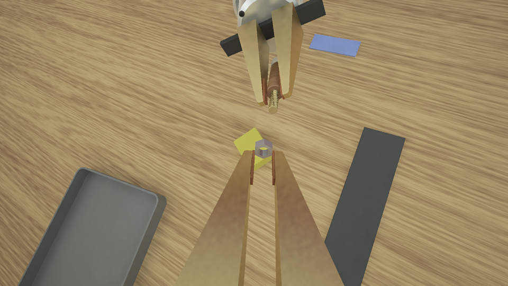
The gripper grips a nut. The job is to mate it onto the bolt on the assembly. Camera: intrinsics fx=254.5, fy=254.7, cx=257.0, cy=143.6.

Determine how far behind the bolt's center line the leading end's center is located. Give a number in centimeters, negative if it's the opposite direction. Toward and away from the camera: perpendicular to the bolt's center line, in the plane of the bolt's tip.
0.63
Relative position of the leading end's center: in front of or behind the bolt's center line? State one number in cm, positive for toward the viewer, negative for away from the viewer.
-0.63
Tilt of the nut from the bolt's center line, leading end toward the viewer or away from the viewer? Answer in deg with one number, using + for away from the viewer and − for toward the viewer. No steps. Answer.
-1
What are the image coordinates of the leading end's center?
(263, 145)
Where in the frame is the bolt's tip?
(272, 110)
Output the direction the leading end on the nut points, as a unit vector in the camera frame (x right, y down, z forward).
[0.04, -0.66, 0.75]
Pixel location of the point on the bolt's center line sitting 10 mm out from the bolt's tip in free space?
(271, 119)
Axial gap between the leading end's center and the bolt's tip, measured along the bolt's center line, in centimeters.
2.79 cm
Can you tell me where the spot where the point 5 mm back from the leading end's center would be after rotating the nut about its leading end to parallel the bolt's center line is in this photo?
(262, 151)
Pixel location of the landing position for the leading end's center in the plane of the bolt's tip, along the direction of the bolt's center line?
(267, 117)
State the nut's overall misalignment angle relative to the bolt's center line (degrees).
5°
